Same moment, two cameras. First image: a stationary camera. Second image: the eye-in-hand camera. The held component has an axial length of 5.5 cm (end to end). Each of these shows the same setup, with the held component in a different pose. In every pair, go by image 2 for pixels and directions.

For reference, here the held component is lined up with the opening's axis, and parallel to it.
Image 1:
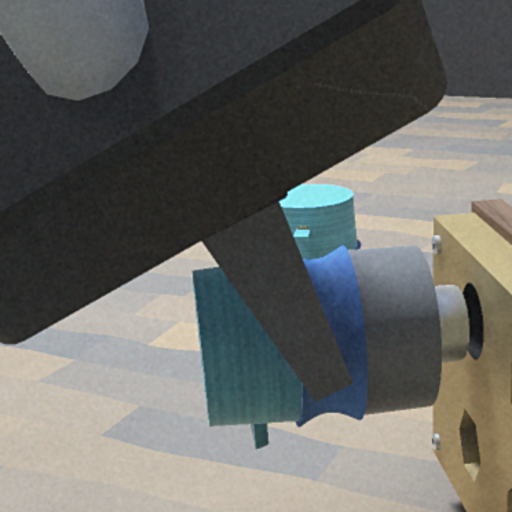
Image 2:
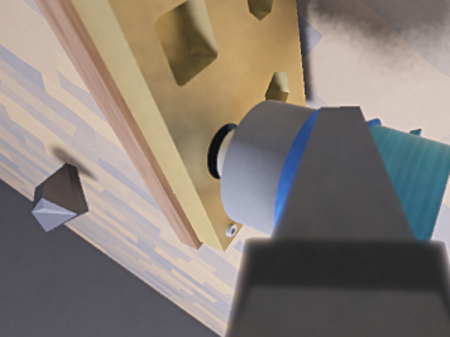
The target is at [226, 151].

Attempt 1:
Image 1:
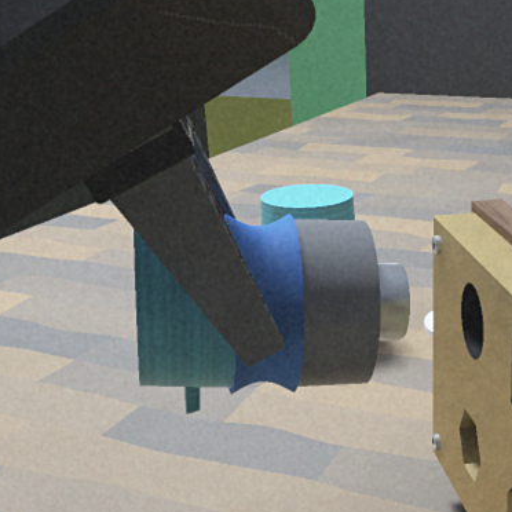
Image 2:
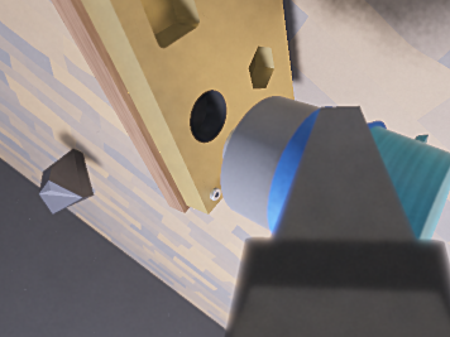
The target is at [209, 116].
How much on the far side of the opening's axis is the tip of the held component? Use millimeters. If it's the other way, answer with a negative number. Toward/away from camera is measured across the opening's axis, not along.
-0.7
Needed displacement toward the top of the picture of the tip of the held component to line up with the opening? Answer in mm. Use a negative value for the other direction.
5.8
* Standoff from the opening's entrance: 14.9 mm

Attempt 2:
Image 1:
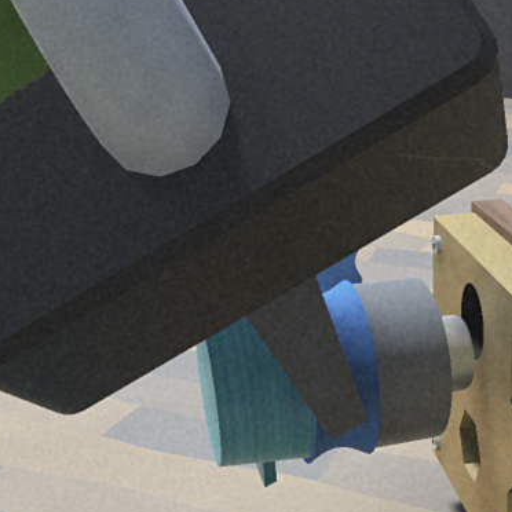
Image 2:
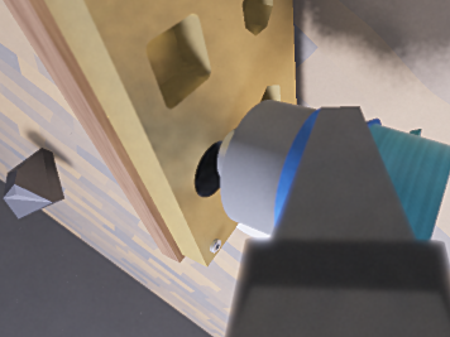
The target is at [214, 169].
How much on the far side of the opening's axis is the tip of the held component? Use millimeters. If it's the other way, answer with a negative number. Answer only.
2.5
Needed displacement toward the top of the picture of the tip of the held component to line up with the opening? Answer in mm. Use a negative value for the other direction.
-6.0
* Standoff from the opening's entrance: 2.8 mm

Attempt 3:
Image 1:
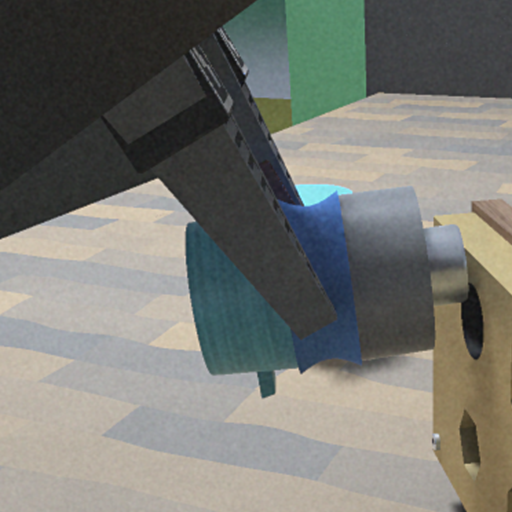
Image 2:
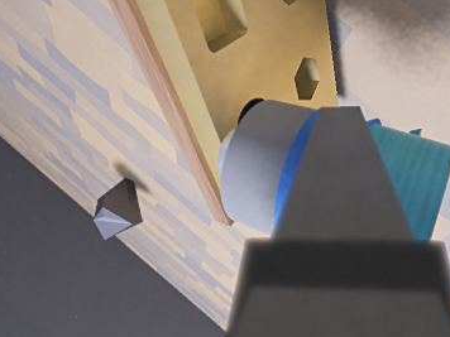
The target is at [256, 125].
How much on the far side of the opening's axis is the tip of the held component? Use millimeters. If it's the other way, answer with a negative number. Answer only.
-8.6
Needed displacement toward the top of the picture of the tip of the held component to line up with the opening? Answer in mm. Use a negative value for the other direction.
9.9
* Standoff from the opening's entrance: 2.3 mm

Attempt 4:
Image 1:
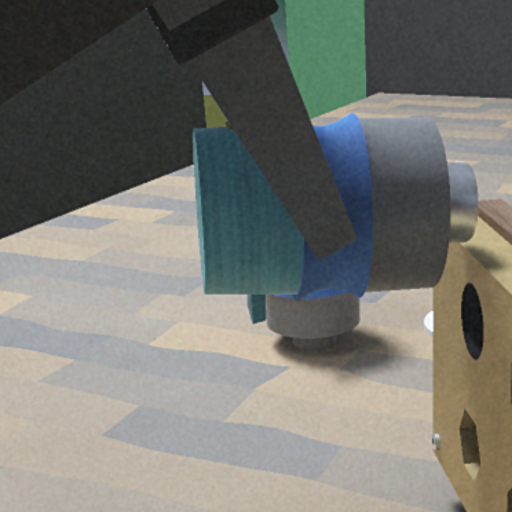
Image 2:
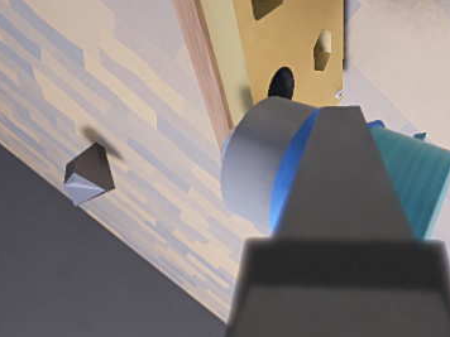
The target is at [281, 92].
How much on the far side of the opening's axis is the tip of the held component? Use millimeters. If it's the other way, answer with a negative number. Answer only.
-15.8
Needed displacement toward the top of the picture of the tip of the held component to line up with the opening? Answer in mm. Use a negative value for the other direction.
19.9
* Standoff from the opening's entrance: 0.5 mm
